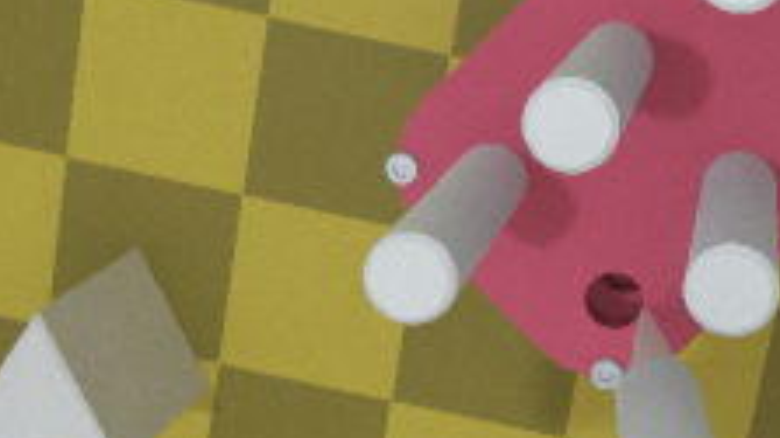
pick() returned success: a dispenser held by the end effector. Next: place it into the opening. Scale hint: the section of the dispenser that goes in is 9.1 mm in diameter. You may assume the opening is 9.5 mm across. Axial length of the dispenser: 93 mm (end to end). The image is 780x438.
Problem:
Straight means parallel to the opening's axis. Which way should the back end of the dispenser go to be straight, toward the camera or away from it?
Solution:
Away from the camera, by 3°.
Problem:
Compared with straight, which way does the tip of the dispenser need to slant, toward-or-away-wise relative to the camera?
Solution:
Toward the camera
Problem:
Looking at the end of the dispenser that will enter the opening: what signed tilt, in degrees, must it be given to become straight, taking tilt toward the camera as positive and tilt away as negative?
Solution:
3°
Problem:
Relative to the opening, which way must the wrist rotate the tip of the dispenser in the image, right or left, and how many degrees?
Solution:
Right, 7 degrees
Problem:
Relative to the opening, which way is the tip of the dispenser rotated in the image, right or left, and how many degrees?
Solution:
Left, 7 degrees
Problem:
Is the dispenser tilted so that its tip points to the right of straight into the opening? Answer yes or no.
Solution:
no
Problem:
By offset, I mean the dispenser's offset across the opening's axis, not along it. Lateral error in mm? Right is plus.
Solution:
6 mm
